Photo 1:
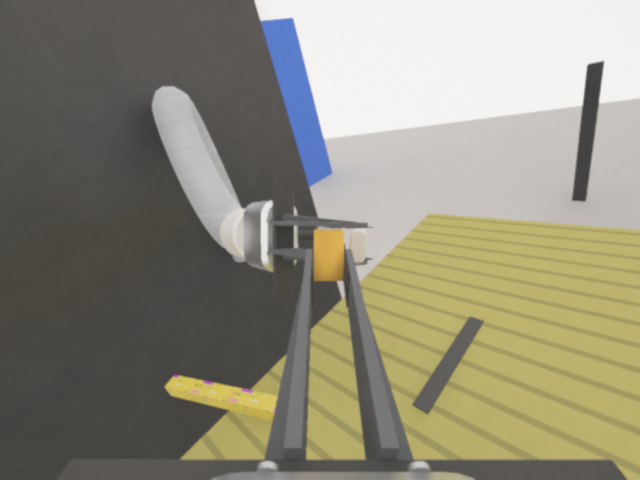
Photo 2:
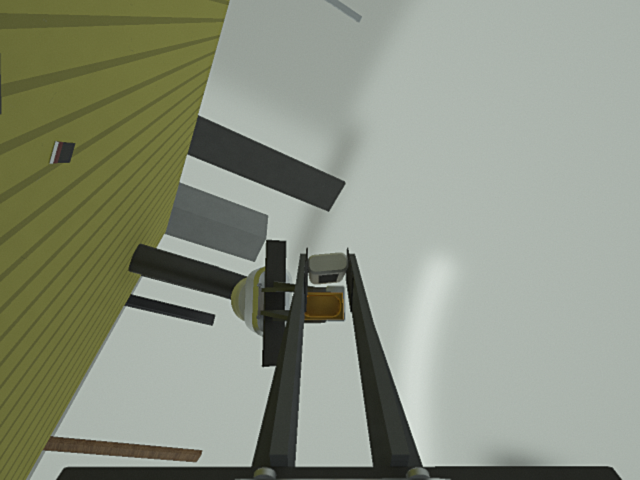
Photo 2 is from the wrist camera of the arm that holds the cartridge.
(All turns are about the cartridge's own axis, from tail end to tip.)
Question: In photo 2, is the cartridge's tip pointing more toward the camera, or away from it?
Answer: away

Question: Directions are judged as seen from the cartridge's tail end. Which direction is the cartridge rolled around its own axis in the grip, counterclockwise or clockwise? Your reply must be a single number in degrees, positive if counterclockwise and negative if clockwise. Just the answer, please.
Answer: 6
